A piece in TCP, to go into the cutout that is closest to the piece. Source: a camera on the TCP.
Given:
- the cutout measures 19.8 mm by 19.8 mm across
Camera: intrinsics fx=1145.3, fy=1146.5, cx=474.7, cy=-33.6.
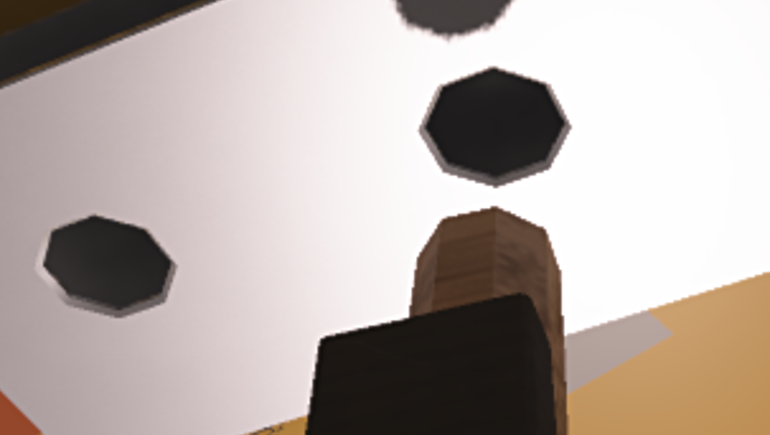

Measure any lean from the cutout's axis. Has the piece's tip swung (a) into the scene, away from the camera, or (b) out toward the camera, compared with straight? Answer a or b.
a
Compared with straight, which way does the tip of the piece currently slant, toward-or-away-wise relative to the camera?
Away from the camera
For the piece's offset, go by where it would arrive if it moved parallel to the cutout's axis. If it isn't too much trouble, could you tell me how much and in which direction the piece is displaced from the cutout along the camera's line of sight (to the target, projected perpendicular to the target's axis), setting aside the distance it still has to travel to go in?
1 mm toward the camera
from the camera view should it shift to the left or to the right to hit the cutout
to the right
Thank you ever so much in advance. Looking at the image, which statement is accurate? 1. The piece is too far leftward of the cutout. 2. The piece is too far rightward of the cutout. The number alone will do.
1
